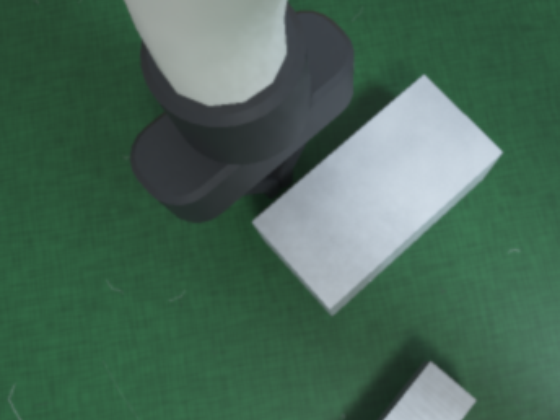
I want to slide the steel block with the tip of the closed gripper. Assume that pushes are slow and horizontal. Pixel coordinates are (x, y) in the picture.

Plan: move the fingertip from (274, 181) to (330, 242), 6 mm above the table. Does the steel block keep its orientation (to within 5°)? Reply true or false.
false
